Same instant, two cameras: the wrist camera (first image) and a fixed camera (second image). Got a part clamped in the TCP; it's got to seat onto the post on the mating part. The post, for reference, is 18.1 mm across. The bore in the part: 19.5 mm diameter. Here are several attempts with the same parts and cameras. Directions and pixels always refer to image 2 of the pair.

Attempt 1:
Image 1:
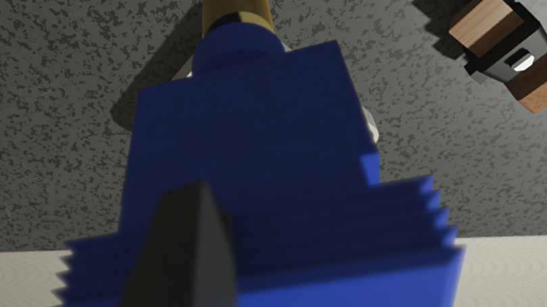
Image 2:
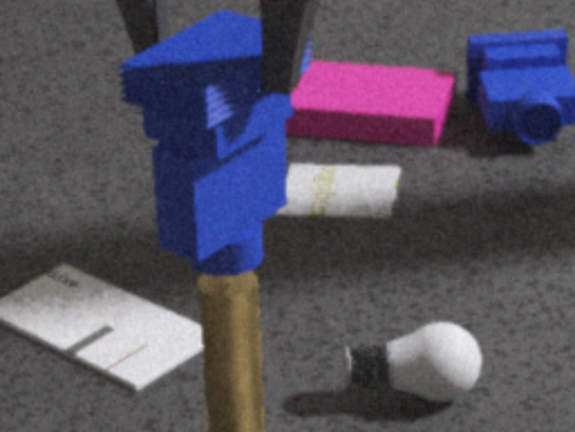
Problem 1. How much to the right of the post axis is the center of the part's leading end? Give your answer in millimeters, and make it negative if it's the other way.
-0.3
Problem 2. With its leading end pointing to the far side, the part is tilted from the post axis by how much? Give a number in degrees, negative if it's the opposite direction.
0
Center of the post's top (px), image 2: (227, 281)

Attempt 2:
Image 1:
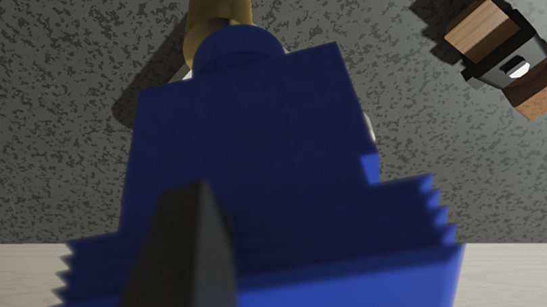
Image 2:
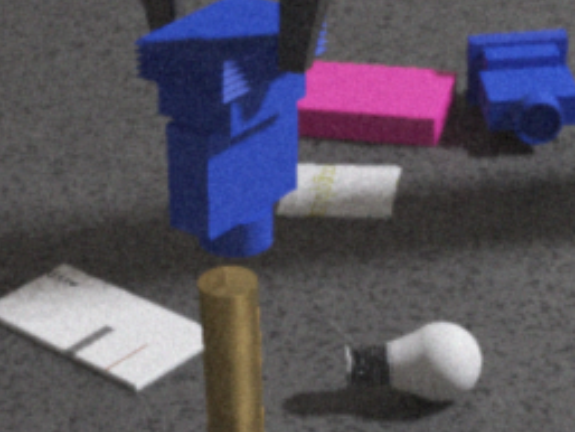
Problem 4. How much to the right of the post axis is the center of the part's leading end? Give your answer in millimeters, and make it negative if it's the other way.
+2.9
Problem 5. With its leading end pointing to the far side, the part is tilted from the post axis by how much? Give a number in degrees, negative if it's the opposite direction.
-1
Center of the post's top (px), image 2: (227, 281)

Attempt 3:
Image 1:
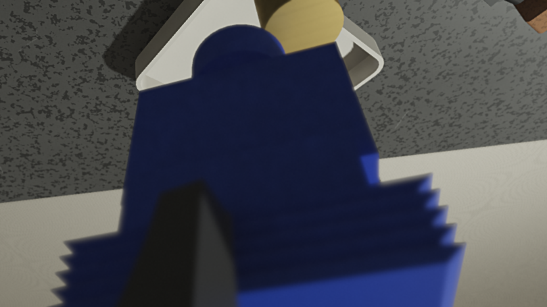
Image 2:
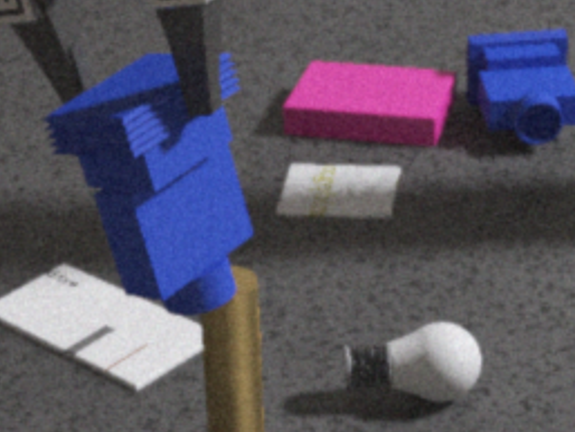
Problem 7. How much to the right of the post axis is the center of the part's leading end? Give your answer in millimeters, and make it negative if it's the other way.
-8.5
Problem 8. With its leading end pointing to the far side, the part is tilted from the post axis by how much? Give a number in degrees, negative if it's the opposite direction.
-7
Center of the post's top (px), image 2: (227, 281)
